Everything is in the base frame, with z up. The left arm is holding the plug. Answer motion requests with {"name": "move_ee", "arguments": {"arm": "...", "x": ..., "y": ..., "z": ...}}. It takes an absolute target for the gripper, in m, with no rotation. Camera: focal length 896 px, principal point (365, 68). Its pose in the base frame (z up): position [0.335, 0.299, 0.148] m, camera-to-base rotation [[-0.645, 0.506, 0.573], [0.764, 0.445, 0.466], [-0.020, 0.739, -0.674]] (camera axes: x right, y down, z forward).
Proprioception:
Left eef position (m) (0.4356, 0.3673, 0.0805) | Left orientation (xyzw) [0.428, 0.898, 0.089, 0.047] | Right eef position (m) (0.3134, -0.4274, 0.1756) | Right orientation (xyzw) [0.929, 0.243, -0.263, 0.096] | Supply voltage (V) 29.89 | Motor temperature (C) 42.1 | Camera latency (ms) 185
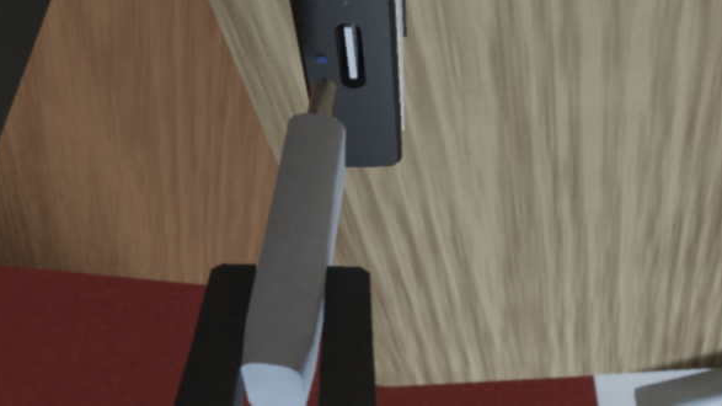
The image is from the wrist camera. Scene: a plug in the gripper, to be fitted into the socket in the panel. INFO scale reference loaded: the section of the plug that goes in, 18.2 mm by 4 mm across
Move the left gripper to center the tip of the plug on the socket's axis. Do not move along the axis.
{"name": "move_ee", "arguments": {"arm": "left", "x": 0.4319, "y": 0.3695, "z": 0.0806}}
